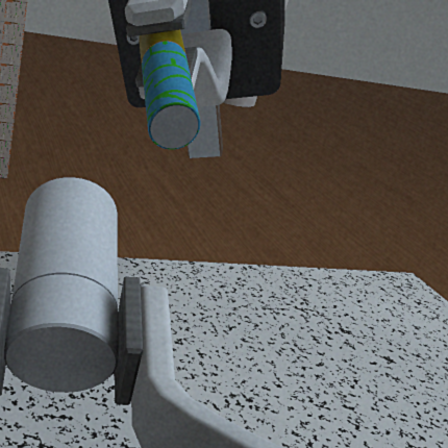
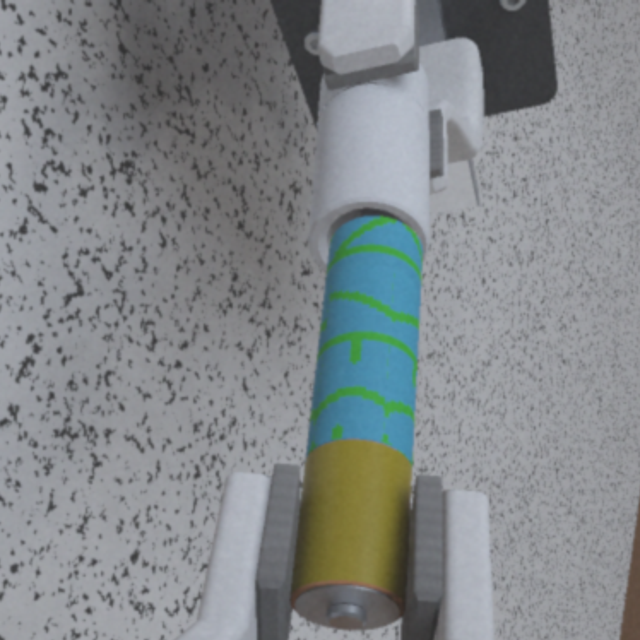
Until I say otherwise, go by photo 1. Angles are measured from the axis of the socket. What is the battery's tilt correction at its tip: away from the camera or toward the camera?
The tip needs 2° away from the camera.

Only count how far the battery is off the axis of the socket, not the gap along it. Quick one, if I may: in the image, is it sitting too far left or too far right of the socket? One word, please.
right

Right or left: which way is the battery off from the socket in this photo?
It's off to the right.

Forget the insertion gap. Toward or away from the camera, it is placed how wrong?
Too much toward the camera

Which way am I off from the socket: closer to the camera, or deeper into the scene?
Closer to the camera.
